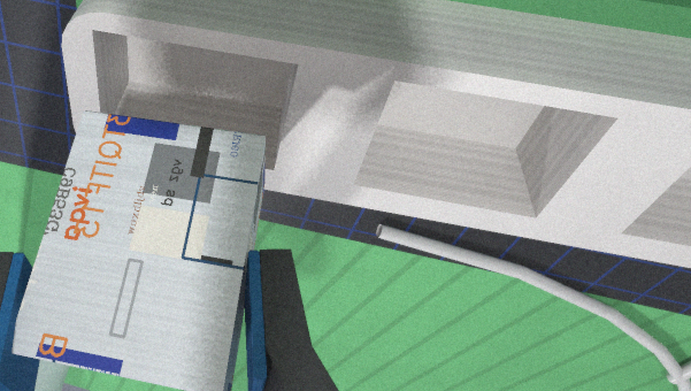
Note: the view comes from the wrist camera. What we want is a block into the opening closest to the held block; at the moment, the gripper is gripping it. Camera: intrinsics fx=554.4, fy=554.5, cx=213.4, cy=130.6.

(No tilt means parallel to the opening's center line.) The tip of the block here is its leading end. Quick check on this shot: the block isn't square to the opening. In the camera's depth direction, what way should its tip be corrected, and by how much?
Away from the camera, 20°
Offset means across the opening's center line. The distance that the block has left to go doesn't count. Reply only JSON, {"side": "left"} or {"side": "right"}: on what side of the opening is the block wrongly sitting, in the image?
{"side": "right"}
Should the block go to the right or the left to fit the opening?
It should go to the left.
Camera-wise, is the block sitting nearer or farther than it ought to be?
farther
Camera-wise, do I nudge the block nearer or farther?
nearer
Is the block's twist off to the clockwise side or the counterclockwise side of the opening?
counterclockwise
